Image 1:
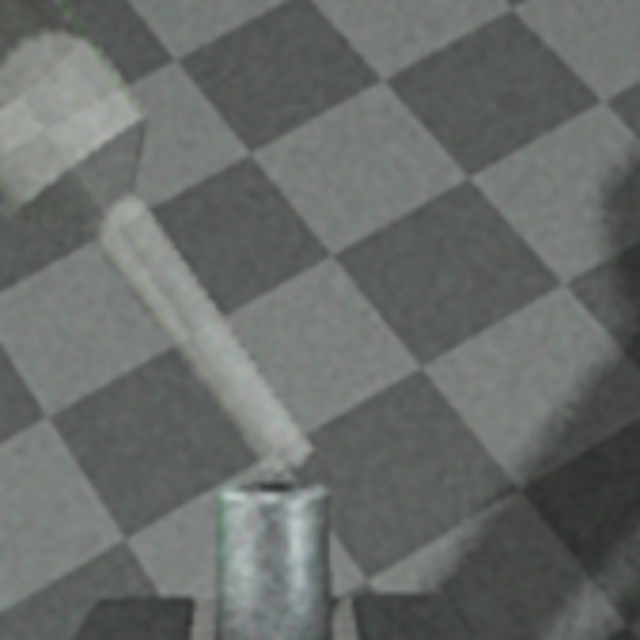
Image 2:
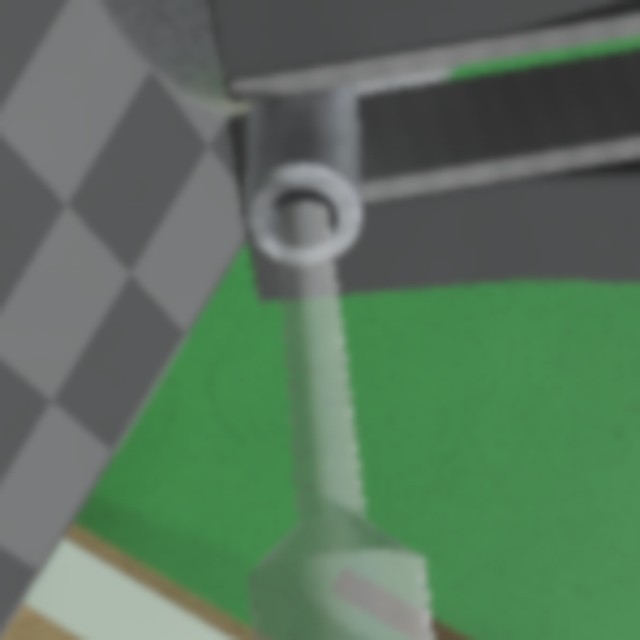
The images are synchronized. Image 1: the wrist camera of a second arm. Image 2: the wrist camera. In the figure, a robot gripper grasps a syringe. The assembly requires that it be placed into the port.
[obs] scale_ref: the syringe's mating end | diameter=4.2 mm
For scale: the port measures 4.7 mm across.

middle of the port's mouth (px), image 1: (271, 487)
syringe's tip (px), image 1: (293, 464)
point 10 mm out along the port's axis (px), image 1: (269, 333)
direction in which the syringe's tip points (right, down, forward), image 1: [0.59, 0.79, 0.17]
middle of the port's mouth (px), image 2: (302, 218)
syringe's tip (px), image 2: (301, 212)
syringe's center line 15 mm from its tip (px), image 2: (323, 441)
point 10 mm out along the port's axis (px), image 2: (302, 313)
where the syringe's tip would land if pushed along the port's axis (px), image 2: (301, 199)
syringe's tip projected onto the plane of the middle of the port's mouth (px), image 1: (294, 487)
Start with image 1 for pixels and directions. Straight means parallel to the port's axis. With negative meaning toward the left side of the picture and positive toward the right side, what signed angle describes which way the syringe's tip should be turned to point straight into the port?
-35°
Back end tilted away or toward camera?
toward
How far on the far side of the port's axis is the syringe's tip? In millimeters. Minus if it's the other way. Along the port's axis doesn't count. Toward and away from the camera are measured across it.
-0.1
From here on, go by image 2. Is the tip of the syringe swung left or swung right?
It's swung left.
